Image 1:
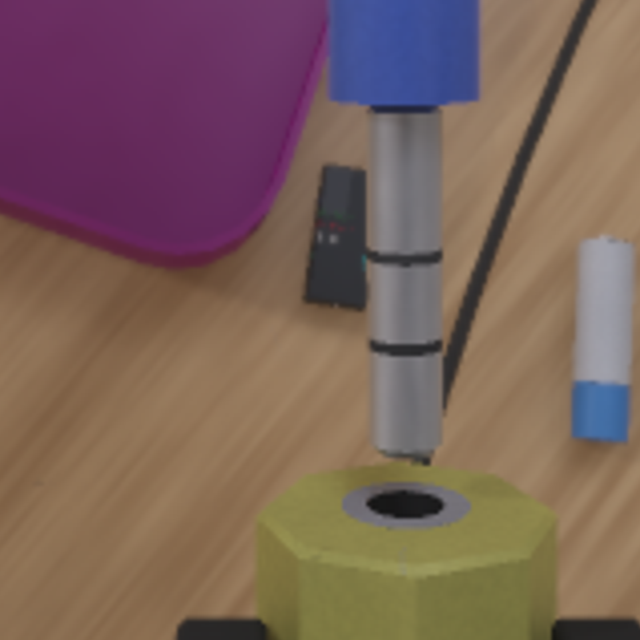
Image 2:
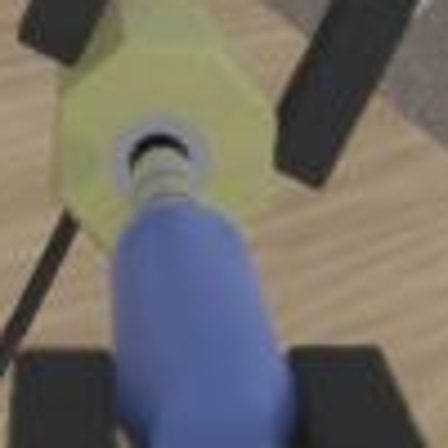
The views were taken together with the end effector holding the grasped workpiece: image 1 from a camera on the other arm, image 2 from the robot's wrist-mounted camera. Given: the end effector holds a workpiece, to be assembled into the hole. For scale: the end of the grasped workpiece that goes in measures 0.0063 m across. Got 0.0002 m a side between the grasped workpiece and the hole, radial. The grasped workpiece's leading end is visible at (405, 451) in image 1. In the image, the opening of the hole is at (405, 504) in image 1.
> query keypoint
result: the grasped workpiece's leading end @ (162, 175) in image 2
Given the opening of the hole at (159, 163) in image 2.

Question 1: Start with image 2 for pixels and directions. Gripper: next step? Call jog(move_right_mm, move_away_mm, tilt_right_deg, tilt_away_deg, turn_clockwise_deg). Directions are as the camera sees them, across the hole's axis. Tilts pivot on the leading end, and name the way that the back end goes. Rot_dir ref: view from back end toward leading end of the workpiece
jog(0.0, 0.0, 0, 0, 0)
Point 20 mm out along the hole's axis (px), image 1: (404, 271)
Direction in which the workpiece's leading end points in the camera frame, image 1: [0.01, 1.00, 0.06]
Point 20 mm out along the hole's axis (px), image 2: (170, 221)
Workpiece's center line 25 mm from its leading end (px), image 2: (177, 254)
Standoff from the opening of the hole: 0.5 cm
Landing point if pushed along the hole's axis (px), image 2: (159, 163)
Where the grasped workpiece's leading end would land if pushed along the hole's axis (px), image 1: (405, 504)
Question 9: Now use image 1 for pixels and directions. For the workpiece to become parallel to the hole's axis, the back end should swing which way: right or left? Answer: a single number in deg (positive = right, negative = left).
0
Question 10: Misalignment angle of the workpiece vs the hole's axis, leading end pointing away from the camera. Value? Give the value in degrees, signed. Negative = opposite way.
0
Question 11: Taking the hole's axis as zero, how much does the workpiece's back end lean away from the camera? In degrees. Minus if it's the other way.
0
